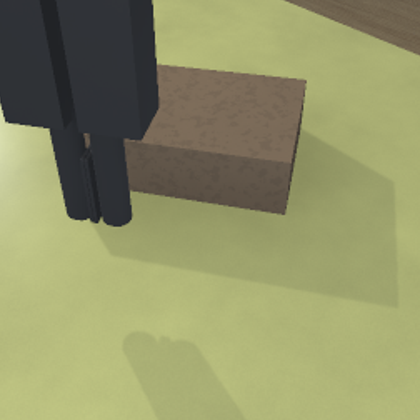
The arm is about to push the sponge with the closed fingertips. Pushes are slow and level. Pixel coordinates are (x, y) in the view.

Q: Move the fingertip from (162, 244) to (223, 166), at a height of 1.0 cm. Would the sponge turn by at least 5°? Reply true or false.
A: true
